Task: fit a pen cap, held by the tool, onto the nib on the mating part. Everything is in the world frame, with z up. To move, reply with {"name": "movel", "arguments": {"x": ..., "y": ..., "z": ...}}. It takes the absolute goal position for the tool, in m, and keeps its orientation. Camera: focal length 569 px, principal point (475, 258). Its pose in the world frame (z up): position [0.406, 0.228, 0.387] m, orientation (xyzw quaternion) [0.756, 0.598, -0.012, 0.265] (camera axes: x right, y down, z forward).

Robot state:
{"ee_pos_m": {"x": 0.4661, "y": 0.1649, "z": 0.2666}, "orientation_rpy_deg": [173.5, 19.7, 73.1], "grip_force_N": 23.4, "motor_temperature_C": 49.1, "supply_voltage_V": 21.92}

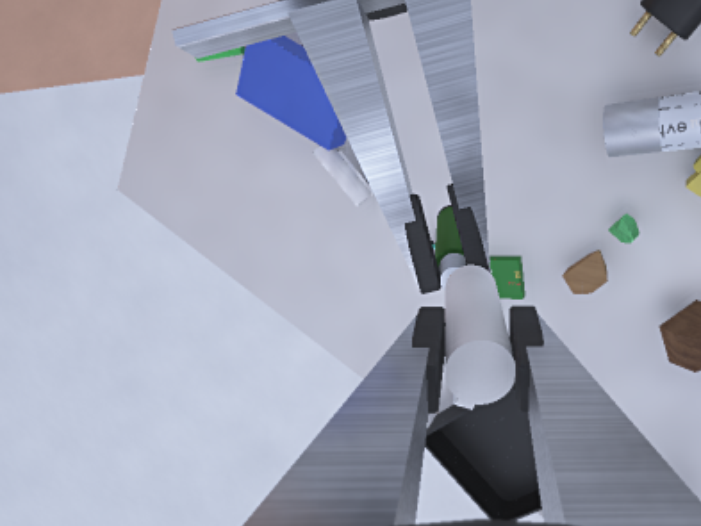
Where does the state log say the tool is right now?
{"x": 0.4661, "y": 0.1649, "z": 0.2666}

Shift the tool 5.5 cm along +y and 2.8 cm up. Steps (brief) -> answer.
Now at {"x": 0.4661, "y": 0.1649, "z": 0.2666}
Move by {"x": 0.0000, "y": 0.0550, "z": 0.0280}
x: 0.4661 + 0.0000 = 0.4661
y: 0.1649 + 0.0550 = 0.2199
z: 0.2666 + 0.0280 = 0.2946
So: {"name": "movel", "arguments": {"x": 0.4661, "y": 0.2199, "z": 0.2946}}
